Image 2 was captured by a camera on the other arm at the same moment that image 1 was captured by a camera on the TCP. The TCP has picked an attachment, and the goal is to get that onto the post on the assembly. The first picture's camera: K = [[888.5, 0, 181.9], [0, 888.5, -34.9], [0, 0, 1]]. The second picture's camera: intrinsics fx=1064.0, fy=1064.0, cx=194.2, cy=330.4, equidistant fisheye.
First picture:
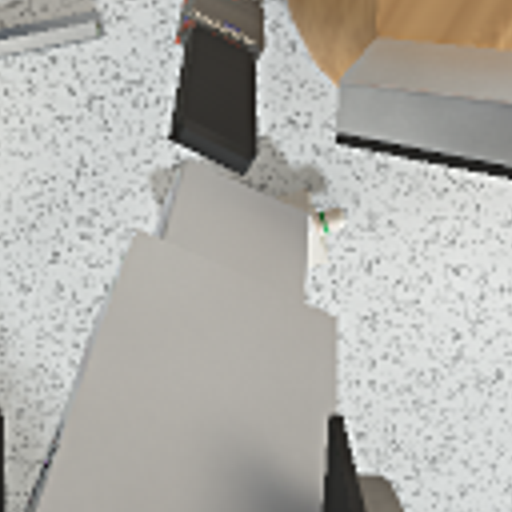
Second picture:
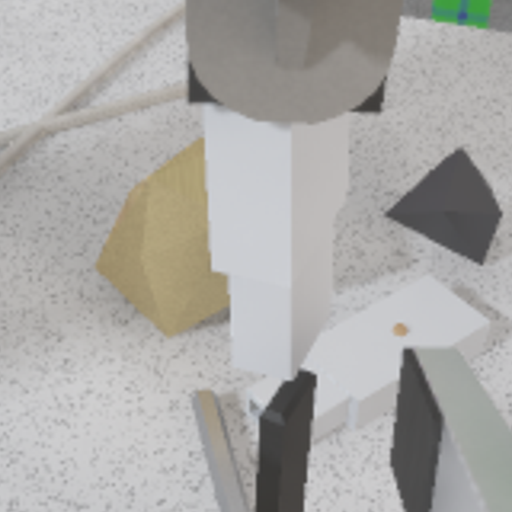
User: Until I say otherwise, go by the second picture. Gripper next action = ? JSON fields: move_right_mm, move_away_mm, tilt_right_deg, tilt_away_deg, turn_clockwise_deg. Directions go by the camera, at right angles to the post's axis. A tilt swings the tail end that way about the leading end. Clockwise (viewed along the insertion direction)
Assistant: {"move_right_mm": 1.5, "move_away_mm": 3.4, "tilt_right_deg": 3, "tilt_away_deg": -5, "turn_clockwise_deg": 4}
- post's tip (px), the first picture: (212, 150)
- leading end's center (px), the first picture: (233, 213)
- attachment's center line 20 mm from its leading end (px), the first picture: (215, 314)
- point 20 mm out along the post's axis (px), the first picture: (207, 223)
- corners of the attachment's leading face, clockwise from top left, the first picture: (184, 157), (311, 213), (281, 267), (158, 213)
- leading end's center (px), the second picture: (283, 339)
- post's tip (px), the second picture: (289, 390)
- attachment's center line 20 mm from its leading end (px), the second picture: (283, 226)
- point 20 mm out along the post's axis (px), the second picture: (296, 297)
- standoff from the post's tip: 14.5 mm
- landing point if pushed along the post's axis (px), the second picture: (279, 404)
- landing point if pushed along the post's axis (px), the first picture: (234, 161)
